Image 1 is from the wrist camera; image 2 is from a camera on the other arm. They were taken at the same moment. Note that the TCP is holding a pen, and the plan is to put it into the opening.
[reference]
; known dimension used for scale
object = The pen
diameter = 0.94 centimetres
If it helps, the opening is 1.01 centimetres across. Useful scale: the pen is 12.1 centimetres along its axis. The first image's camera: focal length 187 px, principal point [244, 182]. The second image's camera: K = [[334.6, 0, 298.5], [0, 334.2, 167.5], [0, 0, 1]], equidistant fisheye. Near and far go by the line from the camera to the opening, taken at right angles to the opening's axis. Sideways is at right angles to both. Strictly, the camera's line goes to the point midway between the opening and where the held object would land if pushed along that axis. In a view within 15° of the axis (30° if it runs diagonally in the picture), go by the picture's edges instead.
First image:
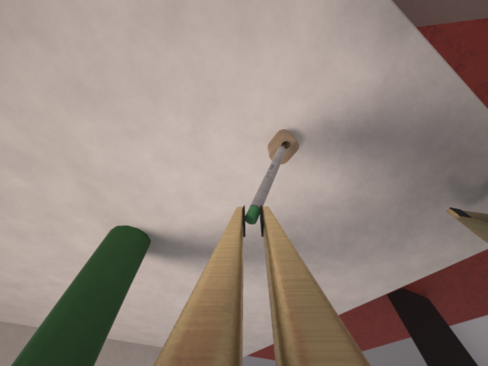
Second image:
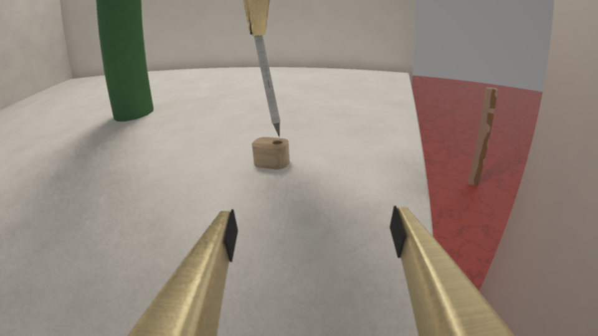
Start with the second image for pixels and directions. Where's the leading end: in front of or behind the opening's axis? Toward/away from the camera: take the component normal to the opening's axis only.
Behind
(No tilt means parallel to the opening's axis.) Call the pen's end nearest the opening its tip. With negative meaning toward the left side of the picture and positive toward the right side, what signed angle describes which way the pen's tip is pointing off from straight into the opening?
+8°
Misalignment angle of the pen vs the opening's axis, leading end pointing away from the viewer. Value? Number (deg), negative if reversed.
-20
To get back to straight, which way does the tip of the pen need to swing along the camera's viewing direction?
Away from the camera
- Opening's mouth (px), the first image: [285, 145]
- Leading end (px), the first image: [284, 144]
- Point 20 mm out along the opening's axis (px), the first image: [289, 153]
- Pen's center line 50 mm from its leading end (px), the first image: [273, 167]
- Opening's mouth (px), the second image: [277, 142]
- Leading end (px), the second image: [279, 137]
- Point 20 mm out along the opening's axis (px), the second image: [276, 124]
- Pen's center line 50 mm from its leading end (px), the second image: [269, 90]
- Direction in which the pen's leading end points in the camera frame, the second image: [0.20, 0.97, 0.16]
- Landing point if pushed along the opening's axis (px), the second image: [279, 140]
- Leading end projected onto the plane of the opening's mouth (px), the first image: [283, 143]
